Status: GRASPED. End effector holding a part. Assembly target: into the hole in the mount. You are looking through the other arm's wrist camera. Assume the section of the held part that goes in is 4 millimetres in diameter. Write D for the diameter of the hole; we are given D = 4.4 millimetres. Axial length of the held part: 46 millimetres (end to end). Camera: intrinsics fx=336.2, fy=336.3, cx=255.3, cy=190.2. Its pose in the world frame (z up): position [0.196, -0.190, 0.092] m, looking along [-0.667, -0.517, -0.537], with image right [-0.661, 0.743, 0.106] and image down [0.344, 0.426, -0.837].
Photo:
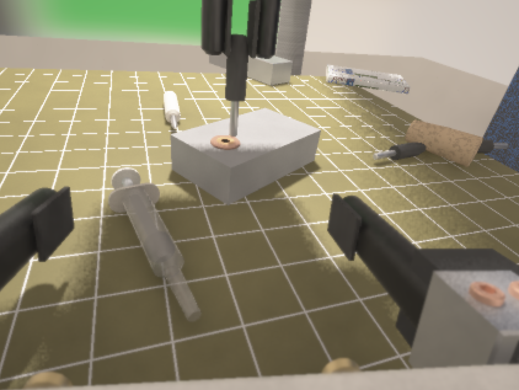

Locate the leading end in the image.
(233, 136)
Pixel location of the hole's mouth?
(225, 140)
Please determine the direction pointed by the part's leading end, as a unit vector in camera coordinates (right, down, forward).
[-0.09, 0.88, 0.46]
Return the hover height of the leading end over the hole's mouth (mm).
2.9 mm
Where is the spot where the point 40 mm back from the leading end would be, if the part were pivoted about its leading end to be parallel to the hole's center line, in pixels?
(239, 49)
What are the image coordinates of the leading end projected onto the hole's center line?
(225, 135)
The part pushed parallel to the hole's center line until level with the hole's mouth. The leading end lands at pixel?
(232, 141)
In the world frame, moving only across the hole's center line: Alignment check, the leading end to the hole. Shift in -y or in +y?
-y
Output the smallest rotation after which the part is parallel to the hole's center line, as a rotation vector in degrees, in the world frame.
[-4, 3, 0]
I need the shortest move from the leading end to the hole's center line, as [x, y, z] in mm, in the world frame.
[2.2, -2.8, 0.0]
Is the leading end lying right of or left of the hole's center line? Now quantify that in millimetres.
right, 3.5 mm
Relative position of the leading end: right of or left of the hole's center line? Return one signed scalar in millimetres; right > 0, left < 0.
+3.5
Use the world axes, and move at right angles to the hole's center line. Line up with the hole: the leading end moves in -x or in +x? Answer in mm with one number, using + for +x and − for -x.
+2.2
